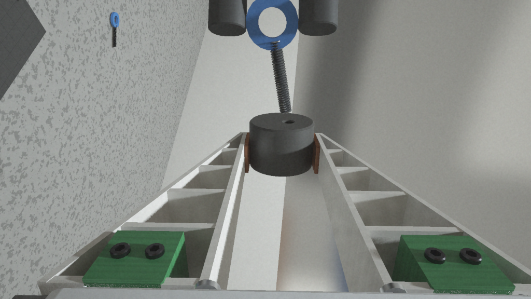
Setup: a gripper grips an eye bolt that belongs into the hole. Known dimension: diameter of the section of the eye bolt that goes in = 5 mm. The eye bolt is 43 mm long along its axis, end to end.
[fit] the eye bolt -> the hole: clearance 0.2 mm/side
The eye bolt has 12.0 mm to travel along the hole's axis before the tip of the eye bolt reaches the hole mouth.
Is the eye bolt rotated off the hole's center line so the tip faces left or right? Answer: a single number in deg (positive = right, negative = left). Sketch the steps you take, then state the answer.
Tip at (285, 111)
30 mm back along its center line: (273, 33)
If it were straight, that would be at (288, 31)
The difference has a component of 14.2 px left
At about 2.76 px/mm, that's 14.2 / 2.76 = 5.1 mm
Its rear end leans asin(5.1 / 30) = 10° that way, so its tip points right
=> +10
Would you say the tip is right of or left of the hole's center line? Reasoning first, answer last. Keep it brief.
Tip at (285, 111), hole at (288, 121)
Gap along the axis ≈ 12.0 mm
Pushed straight in, it lands at (284, 139)
Its miss has a component of 2.9 px left
Scale that way ≈ 2.19 px/mm
Offset = 2.9 / 2.19 = 1.3 mm
=> Left
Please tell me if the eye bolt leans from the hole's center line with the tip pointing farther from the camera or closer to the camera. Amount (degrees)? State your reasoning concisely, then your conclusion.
If it were straight, the eye bolt would be seen about 75° from end-on
It's seen about 70° from end-on
Its rear end leans 75 - 70 = 5° closer to the camera, so its tip points farther from the camera
=> Farther, 5 degrees
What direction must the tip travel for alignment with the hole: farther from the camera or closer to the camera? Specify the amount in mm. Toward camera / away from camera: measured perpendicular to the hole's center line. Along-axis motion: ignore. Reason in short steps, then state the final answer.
Tip at (285, 111), hole at (288, 121)
Gap along the axis ≈ 12.0 mm
Pushed straight in, it lands at (284, 139)
Its miss has a component of 18.2 px closer to the camera
Scale that way ≈ 0.68 px/mm
Offset = 18.2 / 0.68 = 26.8 mm
=> Farther, 26.8 mm
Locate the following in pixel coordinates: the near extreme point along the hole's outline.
(288, 123)
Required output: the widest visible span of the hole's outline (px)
11 px
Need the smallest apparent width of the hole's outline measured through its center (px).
3 px
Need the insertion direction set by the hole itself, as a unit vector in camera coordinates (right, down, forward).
[-0.01, 0.93, 0.37]
